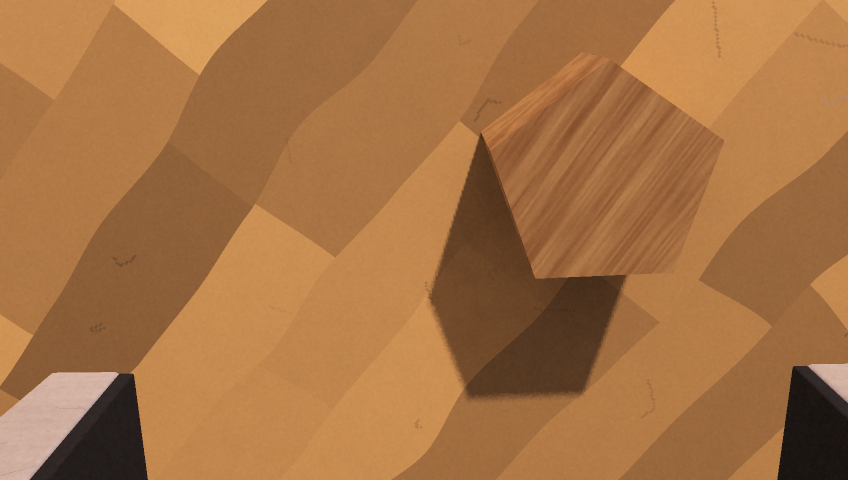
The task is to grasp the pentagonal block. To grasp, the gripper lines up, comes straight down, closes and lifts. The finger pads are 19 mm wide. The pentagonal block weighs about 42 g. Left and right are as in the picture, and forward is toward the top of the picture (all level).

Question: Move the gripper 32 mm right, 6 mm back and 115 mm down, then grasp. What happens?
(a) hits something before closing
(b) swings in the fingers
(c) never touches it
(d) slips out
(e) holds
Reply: e

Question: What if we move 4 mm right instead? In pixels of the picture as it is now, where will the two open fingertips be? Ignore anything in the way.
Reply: (173, 441) and (810, 434)
